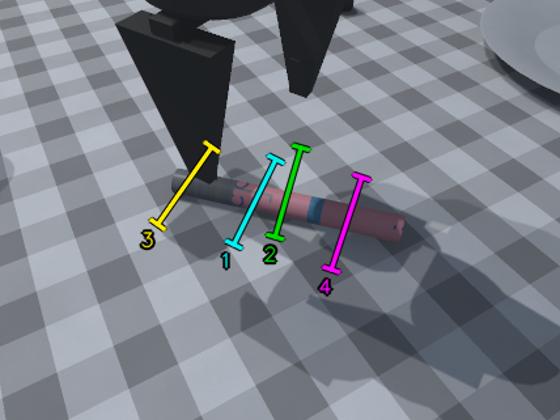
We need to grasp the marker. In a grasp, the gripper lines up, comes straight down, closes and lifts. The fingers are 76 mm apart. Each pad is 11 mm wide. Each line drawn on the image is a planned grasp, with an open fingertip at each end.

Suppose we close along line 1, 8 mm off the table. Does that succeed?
Yes.
